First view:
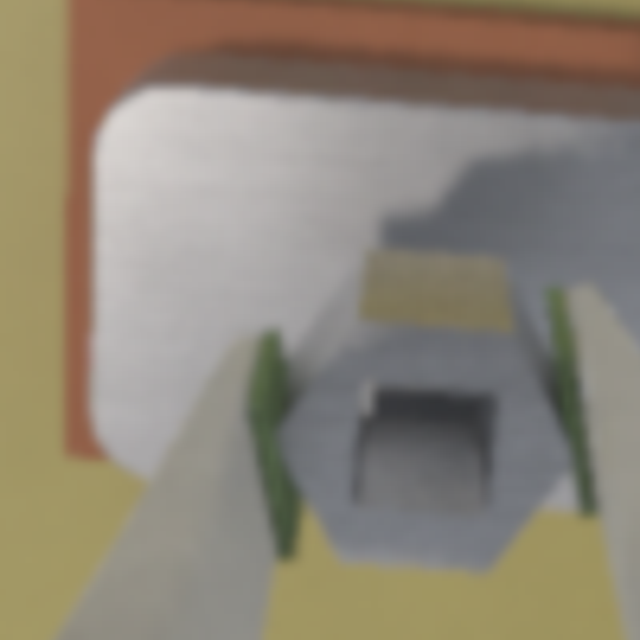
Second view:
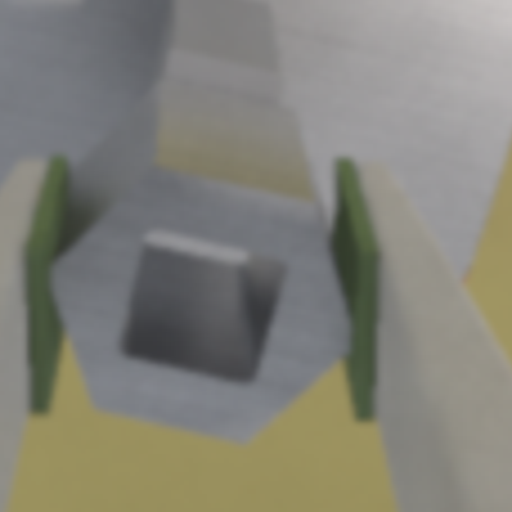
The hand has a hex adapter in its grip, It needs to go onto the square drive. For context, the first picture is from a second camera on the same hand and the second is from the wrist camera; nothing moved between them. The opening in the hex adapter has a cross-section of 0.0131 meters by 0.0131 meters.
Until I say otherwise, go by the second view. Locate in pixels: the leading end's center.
(201, 198)
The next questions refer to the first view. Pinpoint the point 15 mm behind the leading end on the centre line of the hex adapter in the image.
(424, 418)
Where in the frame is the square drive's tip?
(425, 444)
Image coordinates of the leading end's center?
(424, 364)
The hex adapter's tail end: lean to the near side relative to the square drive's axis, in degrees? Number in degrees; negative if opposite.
0
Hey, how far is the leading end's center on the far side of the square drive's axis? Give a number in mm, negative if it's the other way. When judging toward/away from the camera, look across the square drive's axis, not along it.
-9.5
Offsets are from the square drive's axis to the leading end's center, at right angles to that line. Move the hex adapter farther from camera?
Yes
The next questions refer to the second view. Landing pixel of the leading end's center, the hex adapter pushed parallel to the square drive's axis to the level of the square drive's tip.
(201, 197)
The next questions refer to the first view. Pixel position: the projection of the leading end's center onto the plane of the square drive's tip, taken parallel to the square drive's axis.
(424, 363)
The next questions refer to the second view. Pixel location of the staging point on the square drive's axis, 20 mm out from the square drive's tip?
(216, 198)
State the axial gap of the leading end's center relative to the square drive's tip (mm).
0.4
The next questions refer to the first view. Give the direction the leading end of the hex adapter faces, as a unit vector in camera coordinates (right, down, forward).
[0.00, -0.37, 0.93]
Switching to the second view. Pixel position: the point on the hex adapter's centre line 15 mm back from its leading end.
(201, 267)
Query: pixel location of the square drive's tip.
(214, 116)
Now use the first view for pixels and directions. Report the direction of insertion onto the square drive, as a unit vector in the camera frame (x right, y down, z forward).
[0.00, -0.37, 0.93]
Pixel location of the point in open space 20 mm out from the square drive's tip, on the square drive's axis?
(426, 526)
